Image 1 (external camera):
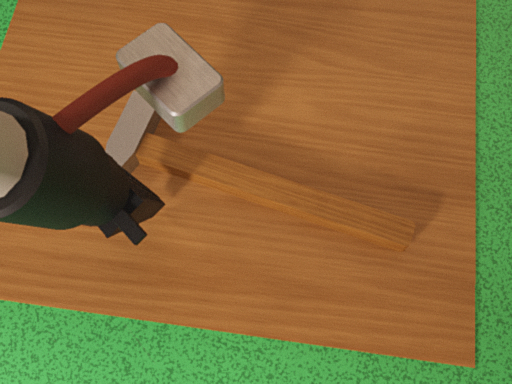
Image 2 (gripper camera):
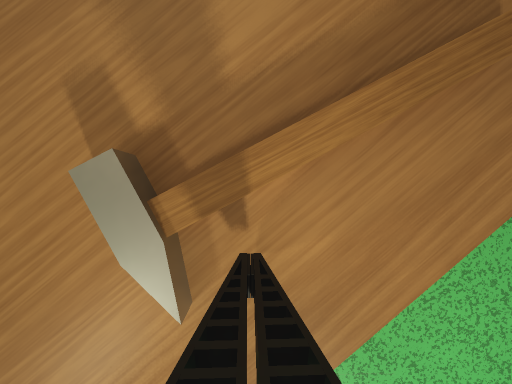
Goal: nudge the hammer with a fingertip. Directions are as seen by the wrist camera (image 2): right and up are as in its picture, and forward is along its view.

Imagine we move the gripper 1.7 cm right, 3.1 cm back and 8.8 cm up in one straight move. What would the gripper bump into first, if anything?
Nothing
